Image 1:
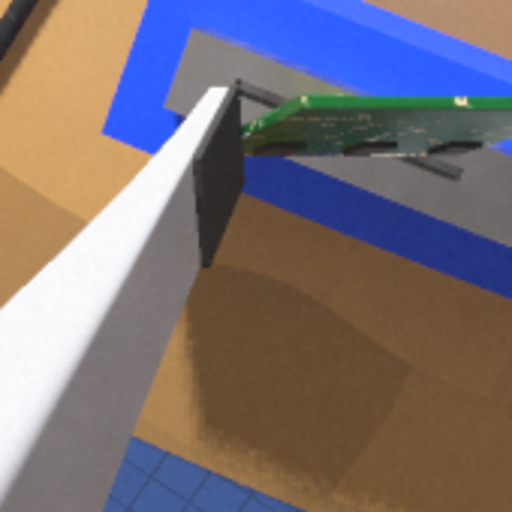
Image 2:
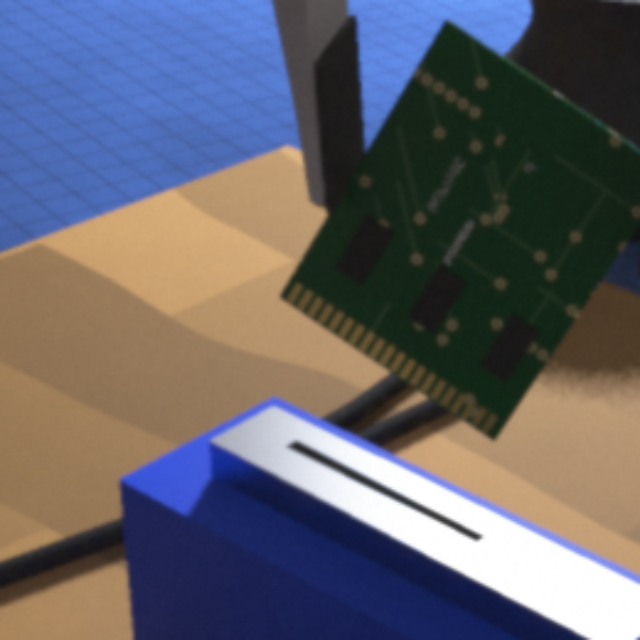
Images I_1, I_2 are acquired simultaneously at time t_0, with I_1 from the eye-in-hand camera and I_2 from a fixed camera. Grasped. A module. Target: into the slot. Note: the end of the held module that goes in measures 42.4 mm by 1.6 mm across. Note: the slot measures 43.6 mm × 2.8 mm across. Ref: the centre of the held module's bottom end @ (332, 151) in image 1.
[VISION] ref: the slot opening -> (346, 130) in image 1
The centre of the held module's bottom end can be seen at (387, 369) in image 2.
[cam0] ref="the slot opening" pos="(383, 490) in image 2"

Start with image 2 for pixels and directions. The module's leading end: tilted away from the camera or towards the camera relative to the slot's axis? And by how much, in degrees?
Towards, 7 degrees

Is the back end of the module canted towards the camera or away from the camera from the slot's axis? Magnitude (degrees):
Away, 7 degrees
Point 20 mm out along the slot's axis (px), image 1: (332, 149)
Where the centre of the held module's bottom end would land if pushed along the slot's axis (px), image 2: (386, 489)

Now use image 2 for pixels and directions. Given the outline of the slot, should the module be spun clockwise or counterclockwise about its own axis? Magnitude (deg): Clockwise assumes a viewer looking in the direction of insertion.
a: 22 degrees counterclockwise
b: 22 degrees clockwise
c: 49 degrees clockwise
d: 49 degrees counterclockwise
b

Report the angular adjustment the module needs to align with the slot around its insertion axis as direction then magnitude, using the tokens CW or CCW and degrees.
CW 22
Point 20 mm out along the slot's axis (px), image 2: (384, 390)

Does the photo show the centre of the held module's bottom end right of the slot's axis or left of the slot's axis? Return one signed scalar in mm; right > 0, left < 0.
0.5

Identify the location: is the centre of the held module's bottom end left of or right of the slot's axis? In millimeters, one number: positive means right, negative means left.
0.5
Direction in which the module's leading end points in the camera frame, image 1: [-0.40, 0.19, 0.90]
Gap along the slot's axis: 24.0 mm
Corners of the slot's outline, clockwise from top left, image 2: (285, 446), (296, 440), (488, 536), (477, 543)

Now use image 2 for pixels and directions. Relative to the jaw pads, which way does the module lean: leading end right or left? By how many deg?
Left, 24 degrees
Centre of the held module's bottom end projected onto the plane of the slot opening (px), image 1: (349, 128)
